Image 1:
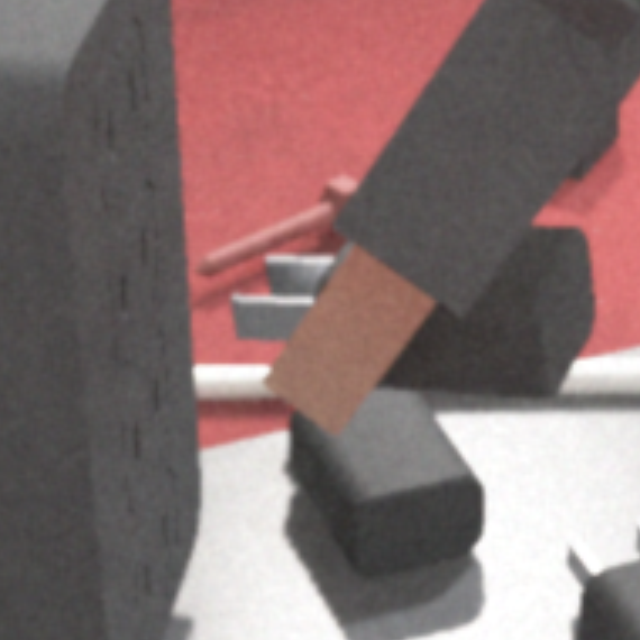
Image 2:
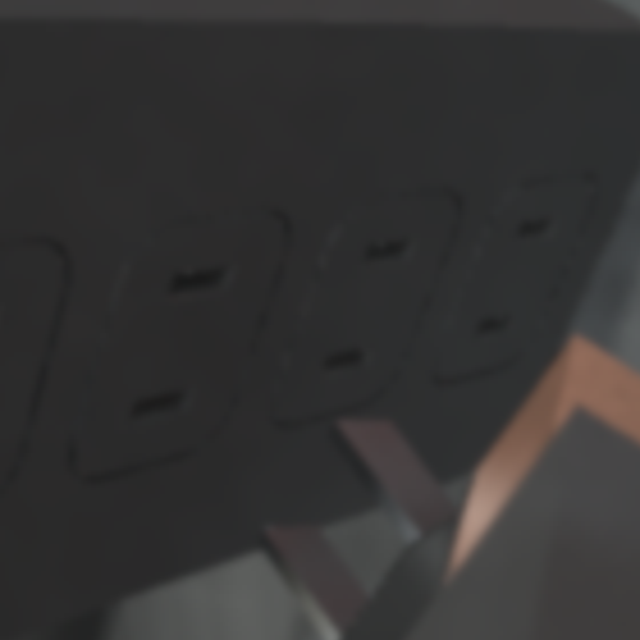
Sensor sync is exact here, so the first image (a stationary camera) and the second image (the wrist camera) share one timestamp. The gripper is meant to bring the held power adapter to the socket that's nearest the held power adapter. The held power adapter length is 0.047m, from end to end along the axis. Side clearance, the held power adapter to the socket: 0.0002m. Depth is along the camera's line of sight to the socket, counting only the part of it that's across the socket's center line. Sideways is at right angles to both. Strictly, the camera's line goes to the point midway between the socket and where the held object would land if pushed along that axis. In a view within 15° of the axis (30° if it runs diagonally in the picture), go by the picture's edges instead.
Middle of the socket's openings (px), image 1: [135, 272]
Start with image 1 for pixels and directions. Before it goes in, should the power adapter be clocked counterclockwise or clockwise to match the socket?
counterclockwise
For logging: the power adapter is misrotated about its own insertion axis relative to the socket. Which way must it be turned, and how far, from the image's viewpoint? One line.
counterclockwise 5 degrees
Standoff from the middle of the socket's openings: 17.6 mm
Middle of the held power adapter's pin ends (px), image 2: [319, 478]
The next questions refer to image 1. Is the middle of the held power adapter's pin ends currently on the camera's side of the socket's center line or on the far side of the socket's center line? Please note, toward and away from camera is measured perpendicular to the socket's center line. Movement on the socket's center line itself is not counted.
Camera's side
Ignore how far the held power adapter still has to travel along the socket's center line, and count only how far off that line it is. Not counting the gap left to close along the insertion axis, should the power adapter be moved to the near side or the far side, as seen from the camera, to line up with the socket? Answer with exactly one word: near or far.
far
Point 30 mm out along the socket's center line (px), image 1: [338, 287]
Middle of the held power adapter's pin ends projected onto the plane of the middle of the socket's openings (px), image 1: [131, 288]
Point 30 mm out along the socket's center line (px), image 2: [425, 544]
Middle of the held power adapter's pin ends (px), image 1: [251, 297]
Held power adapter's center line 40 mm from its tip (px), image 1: [518, 309]
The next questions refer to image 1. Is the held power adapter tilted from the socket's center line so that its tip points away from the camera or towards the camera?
Away
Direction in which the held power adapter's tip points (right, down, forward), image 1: [-0.90, -0.04, 0.44]
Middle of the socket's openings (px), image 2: [180, 346]
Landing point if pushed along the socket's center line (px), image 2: [183, 366]
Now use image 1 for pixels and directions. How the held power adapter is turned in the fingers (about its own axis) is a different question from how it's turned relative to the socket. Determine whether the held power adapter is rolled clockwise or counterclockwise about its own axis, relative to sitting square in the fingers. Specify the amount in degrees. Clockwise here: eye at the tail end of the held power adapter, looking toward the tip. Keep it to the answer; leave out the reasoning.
0 degrees
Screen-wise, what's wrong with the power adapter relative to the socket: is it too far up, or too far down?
It's too far down on the screen.
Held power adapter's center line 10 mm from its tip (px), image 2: [384, 566]
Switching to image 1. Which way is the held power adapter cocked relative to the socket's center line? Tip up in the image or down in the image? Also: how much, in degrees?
Down, 2 degrees
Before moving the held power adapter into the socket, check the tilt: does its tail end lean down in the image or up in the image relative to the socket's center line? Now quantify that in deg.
Up, 2 degrees
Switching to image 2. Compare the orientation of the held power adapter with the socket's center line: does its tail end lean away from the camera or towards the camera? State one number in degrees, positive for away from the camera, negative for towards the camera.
-1
